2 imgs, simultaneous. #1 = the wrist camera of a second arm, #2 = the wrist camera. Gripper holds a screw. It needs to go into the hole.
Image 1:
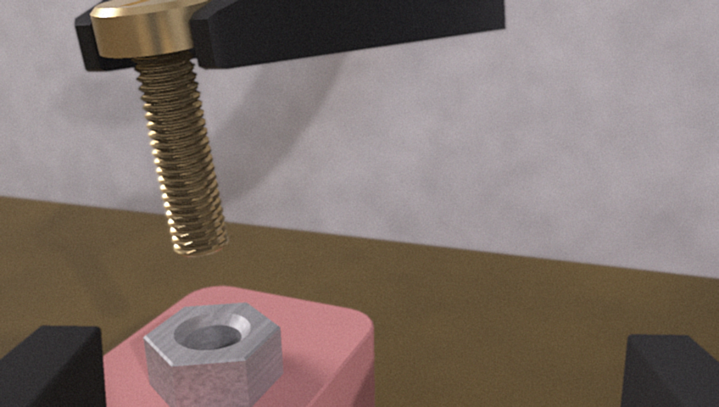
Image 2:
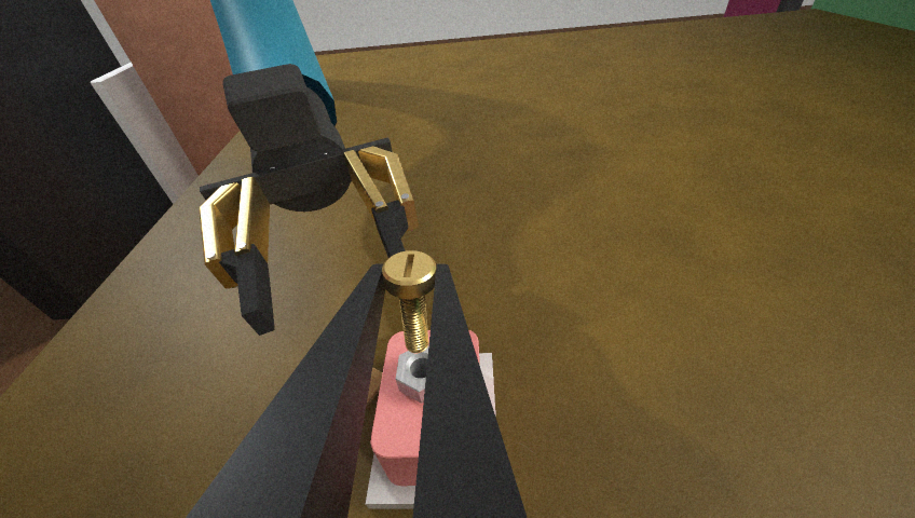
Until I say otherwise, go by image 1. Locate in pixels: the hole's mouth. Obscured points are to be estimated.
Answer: [212, 330]

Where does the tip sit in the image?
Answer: [201, 245]

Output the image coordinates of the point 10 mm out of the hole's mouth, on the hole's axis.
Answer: [207, 281]

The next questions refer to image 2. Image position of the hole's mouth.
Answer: [420, 365]

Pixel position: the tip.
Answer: [417, 344]

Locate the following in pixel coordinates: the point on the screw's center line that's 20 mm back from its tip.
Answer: [413, 311]

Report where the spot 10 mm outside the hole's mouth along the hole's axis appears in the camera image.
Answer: [417, 353]

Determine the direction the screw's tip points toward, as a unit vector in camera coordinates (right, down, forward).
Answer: [0.00, 0.79, 0.62]

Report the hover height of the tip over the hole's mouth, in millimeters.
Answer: 17

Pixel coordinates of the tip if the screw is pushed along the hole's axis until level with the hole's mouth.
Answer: [422, 366]

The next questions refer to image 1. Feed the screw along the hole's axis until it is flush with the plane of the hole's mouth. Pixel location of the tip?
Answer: [210, 328]

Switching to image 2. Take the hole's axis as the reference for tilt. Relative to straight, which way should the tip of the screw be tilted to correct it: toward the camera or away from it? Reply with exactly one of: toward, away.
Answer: away

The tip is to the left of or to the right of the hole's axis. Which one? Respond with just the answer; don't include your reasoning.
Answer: right
